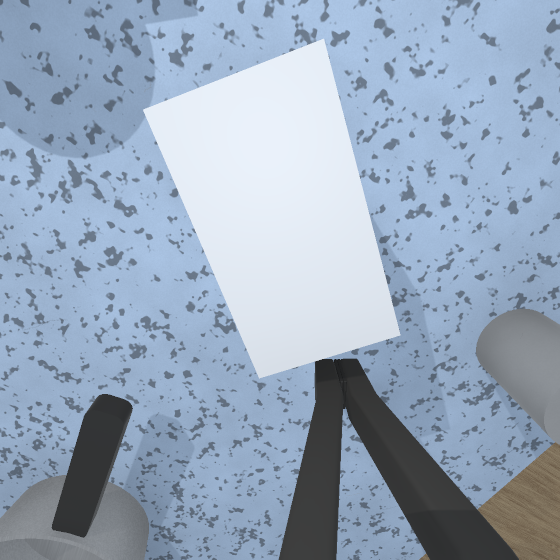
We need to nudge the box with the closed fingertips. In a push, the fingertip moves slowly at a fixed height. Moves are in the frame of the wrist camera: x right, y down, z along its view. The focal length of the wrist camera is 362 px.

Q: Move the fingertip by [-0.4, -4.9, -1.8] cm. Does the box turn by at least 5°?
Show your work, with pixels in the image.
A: The push goes from [336, 372] to [332, 260].
In the image, it goes mostly up.
The center of mass is at [282, 209]. Projected to the push's height, it's at [283, 219].
The push's line passes right of the center of mass.
Pushing up, right of the center of mass, turns it counterclockwise.
Answer: Yes.
